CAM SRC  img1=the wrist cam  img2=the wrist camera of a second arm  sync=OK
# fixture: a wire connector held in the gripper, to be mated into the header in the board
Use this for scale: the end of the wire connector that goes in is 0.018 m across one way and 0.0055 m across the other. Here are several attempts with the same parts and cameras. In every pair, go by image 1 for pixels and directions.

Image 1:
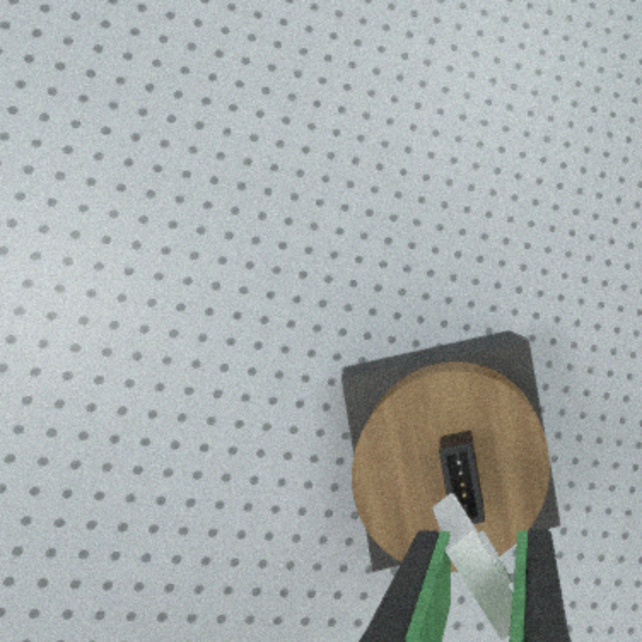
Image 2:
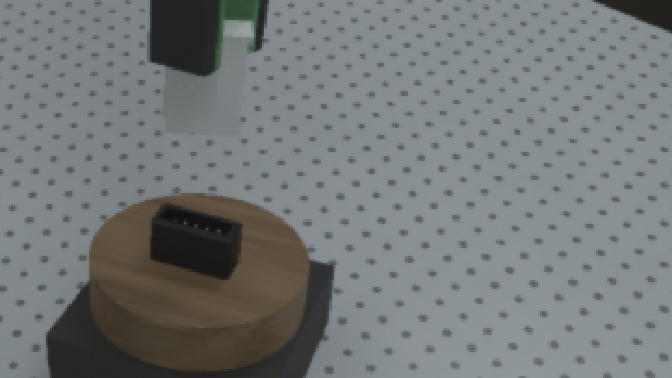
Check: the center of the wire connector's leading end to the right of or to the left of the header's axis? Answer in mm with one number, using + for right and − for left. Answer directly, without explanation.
-0.1
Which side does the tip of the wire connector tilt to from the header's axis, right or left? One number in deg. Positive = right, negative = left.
-9
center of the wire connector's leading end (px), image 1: (462, 532)

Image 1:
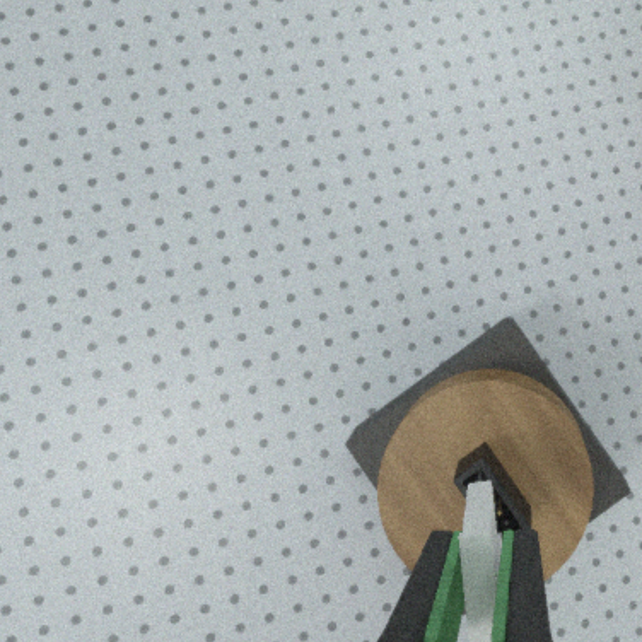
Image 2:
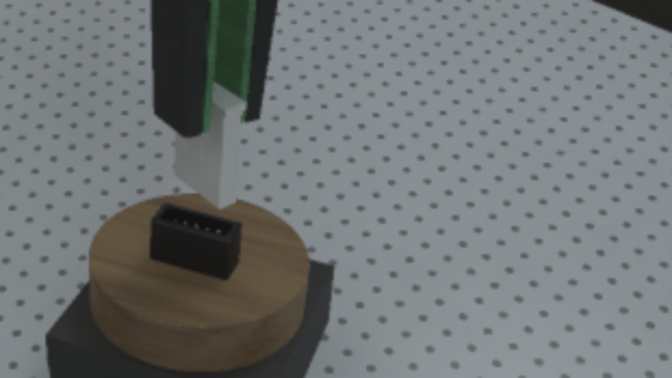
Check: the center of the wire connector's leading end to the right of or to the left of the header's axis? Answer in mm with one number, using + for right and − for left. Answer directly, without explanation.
-1.7
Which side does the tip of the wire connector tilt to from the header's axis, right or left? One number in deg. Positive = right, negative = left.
-2
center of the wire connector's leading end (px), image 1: (483, 521)

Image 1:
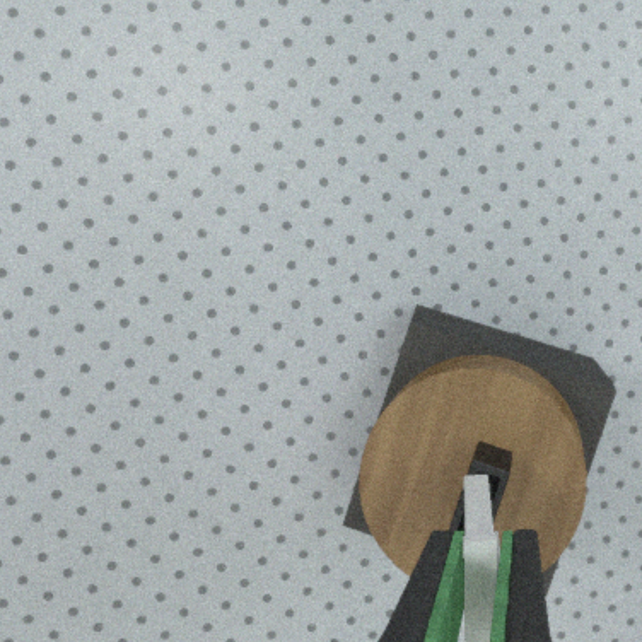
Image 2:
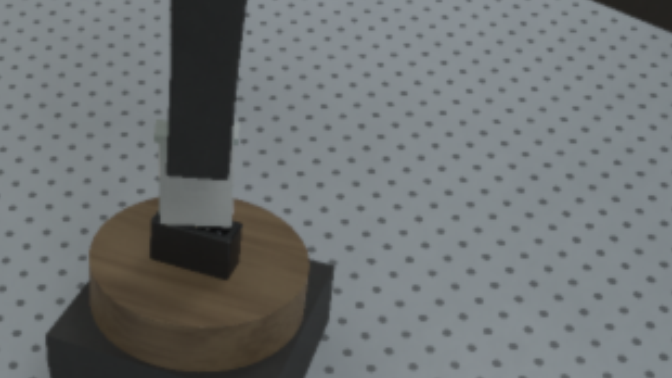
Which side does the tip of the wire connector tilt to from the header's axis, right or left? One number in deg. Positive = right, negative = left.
-8
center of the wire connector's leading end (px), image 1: (476, 512)

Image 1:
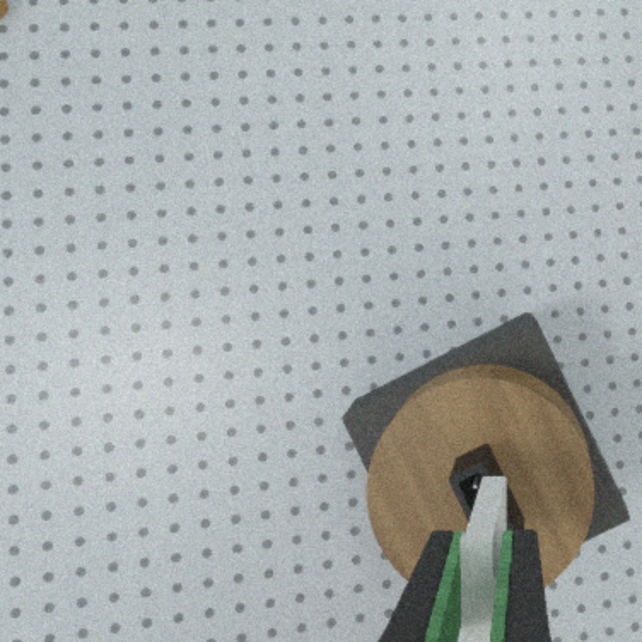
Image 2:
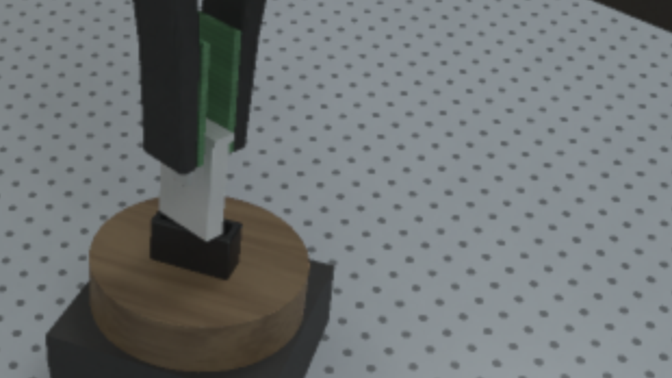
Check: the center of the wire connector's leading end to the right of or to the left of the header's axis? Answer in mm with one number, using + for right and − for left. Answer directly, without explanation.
2.1
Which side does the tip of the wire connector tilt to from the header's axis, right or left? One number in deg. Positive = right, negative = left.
2
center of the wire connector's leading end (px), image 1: (494, 514)

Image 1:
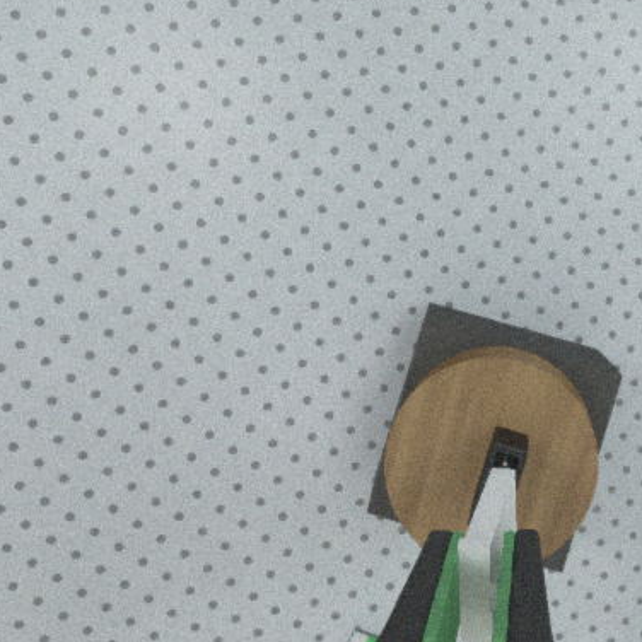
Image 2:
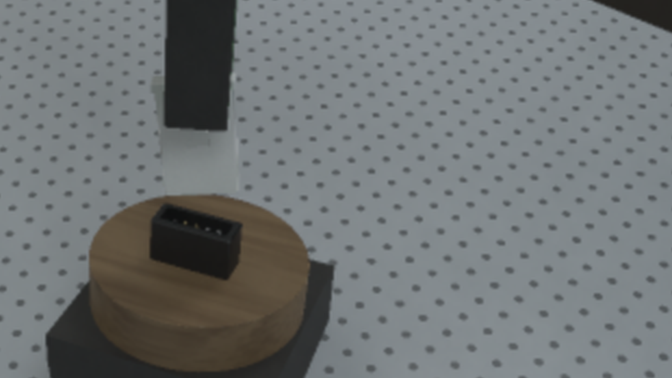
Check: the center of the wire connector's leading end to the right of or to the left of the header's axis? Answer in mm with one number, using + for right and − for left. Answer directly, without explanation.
2.0
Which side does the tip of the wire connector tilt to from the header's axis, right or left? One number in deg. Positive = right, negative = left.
7
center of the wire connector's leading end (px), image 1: (504, 504)
